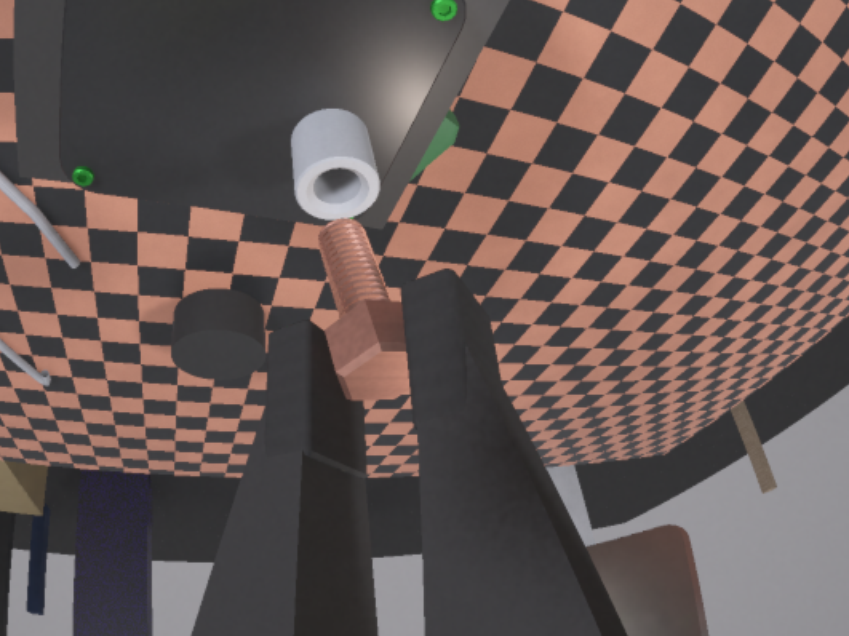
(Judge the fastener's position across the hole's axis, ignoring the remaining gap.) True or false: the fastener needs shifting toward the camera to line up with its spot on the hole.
False
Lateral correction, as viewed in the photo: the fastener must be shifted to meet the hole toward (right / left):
Right
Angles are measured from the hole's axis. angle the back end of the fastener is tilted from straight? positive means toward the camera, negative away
+4°
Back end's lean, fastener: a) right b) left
a
